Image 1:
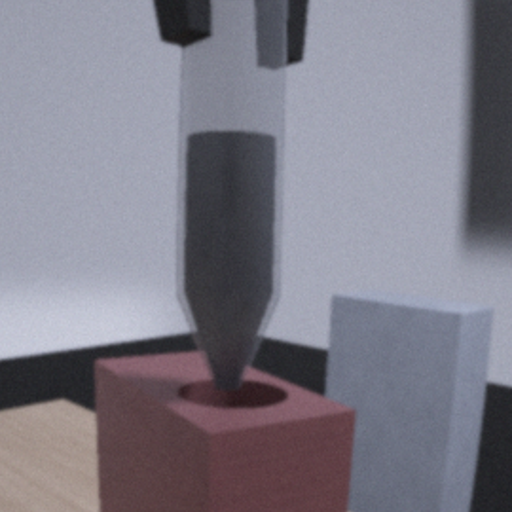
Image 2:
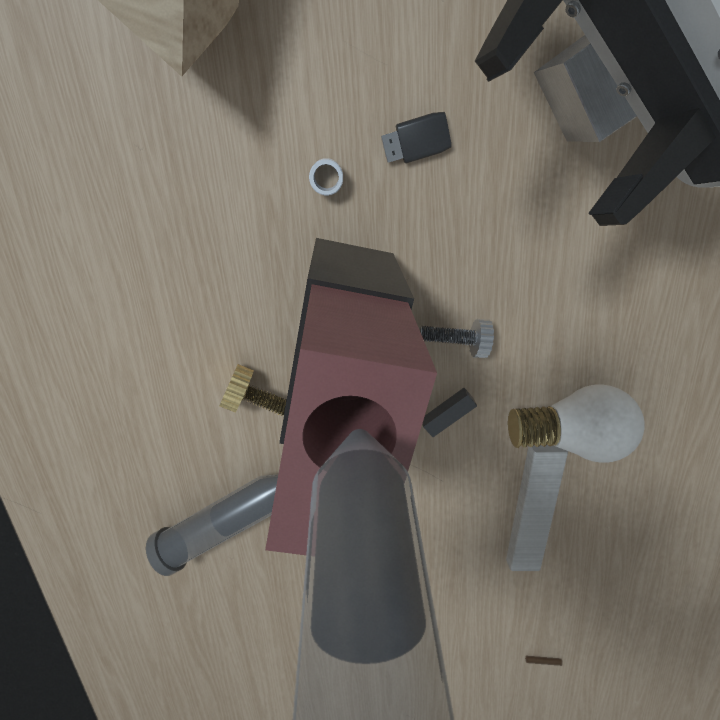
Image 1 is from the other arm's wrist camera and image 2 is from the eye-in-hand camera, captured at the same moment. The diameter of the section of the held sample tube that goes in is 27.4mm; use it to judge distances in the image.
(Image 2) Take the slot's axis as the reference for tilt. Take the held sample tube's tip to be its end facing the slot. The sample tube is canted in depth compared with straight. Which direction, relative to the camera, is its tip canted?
Toward the camera
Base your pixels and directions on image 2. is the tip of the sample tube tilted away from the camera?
no
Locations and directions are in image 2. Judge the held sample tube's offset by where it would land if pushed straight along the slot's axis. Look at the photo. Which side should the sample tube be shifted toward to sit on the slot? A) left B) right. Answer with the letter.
A
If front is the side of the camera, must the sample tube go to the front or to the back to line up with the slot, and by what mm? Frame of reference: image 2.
To the back, 1.0 mm.
